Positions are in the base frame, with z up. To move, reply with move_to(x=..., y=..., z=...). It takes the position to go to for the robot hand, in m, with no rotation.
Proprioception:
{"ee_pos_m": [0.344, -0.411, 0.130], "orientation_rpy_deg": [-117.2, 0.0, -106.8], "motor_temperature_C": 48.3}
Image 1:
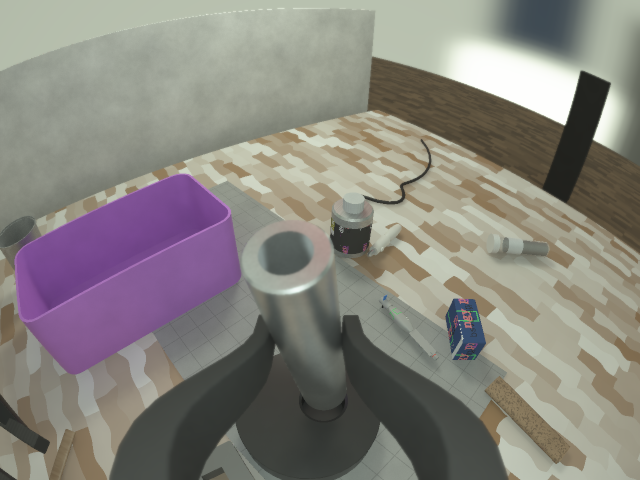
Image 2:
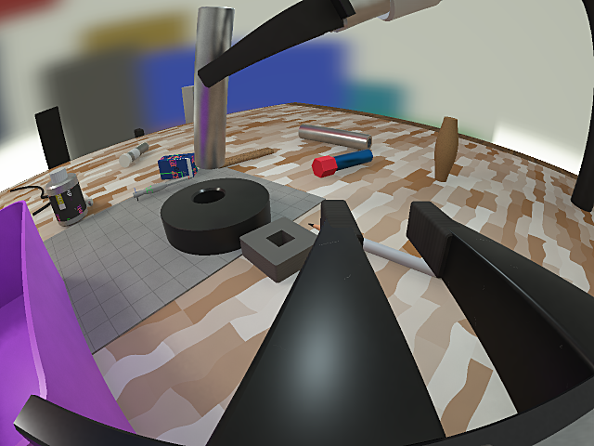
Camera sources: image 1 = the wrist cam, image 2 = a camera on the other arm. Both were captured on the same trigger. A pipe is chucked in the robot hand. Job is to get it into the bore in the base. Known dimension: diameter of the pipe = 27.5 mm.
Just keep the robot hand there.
move_to(x=0.344, y=-0.411, z=0.130)
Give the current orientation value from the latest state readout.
[-117.2, 0.0, -106.8]
